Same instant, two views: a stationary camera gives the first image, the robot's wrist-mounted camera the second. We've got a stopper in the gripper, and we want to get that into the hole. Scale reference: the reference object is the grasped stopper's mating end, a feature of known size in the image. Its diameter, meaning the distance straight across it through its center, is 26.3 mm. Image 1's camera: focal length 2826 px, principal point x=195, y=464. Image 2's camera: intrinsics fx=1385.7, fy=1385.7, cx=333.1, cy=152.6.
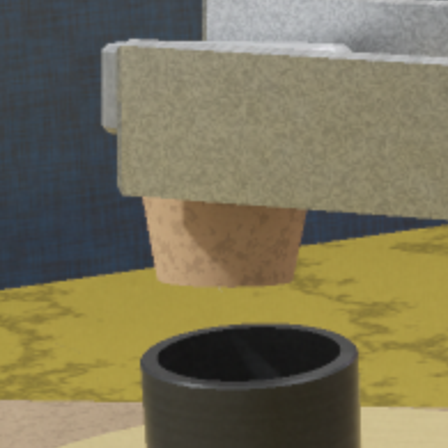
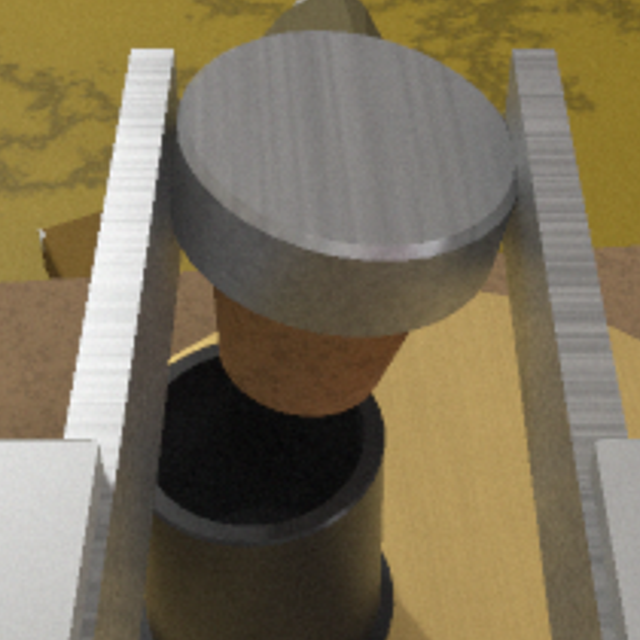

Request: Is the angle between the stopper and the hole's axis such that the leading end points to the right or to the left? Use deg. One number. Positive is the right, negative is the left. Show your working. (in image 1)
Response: Leading end at x=225, y=279
10 mm back along its center line: x=225, y=213
If it were straight, that would be at x=221, y=214
The difference has a component of 4.1 px to the right
At about 6.75 px/mm, that's 4.1 / 6.75 = 0.6 mm
Its tail end leans asin(0.6 / 10) = 3° that way, so its leading end points to the left
Answer: -3

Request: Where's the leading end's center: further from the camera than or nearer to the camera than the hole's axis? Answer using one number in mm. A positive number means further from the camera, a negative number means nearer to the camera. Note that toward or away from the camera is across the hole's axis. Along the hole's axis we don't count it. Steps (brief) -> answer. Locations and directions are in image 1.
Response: Image 1: leading end at x=225, y=279, hole at x=248, y=353
Image 2: leading end at x=301, y=349, hole at x=253, y=432
Let g be the gap along the axis, d the offset away from image 1's camera, and s the offset to the right in image 1
s ≈ -2.9 mm
In image 1 it looks 11.2 mm out along the axis: 0.96 g + 0.29 d = 11.2
In image 2 it looks 6.3 mm across the axis (right is positive): 0.98 d + 0.21 s = 6.3
Solving: g = 9.5 mm, d = 7.0 mm
Answer: +7.0

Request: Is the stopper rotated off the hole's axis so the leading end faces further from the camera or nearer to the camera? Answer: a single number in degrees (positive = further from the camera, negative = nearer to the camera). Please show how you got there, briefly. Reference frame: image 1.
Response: If it were straight, the stopper would be seen about 75° from end-on
It's seen about 84° from end-on
Its tail end leans 84 - 75 = 9° further from the camera, so its leading end points nearer to the camera
Answer: -9
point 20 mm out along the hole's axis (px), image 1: x=242, y=222
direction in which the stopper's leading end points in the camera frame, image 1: [-0.01, 0.98, 0.18]
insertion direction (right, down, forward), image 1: [0.05, 0.94, 0.33]
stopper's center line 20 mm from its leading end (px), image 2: x=329, y=230
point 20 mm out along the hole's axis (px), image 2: x=247, y=319
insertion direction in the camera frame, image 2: [0.00, 0.77, 0.64]
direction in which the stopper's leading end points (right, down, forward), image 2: [-0.17, 0.75, 0.64]
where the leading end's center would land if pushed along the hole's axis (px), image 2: x=302, y=401
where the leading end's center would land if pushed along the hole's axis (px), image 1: x=228, y=340
